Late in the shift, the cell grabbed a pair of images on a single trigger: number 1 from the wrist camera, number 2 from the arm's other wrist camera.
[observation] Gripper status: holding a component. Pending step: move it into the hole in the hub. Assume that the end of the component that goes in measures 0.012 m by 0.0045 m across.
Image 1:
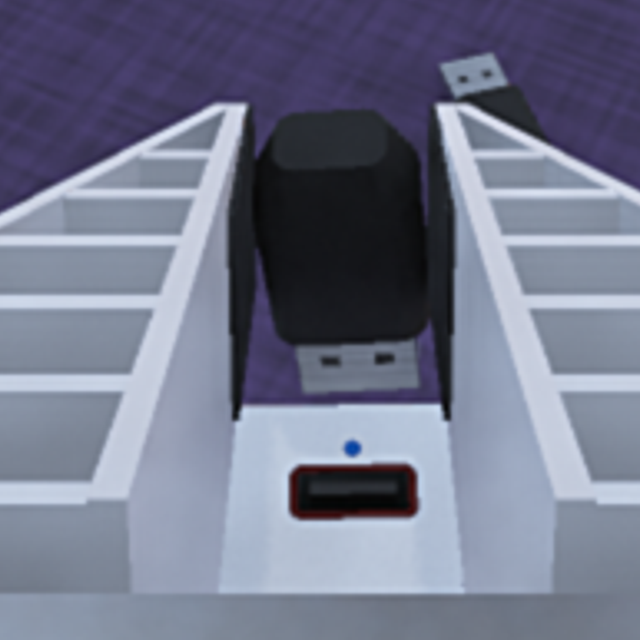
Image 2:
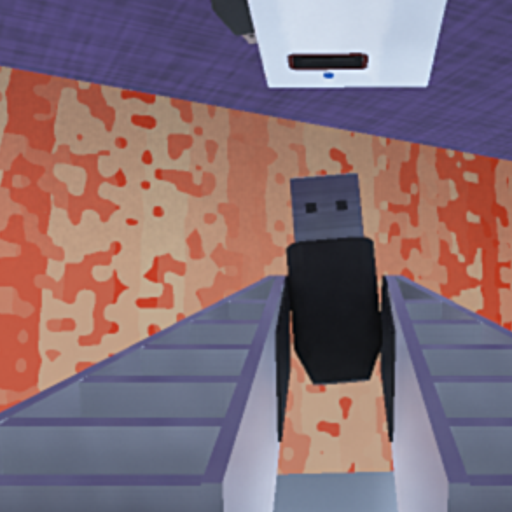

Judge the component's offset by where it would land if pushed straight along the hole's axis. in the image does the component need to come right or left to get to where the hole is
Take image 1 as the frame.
left

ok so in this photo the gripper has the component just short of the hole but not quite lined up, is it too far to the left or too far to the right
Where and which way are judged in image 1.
too far to the right

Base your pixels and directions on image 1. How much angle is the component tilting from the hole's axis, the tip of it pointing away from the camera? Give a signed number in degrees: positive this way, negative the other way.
0

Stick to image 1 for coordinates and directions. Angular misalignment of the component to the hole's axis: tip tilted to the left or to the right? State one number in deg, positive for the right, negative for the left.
5

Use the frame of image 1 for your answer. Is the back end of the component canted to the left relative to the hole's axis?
Yes
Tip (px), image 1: (361, 373)
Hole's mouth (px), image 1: (353, 491)
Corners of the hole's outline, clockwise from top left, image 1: (297, 472), (408, 470), (410, 510), (297, 512)
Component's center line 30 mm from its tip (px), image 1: (335, 182)
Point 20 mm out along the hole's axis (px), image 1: (354, 392)
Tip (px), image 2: (323, 178)
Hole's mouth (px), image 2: (328, 61)
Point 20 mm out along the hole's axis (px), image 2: (327, 168)
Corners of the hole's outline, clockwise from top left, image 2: (292, 55), (363, 55), (362, 67), (294, 68)
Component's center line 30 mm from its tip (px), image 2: (338, 348)
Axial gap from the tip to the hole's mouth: 21.4 mm
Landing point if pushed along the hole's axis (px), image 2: (324, 65)
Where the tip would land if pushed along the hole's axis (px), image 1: (359, 480)
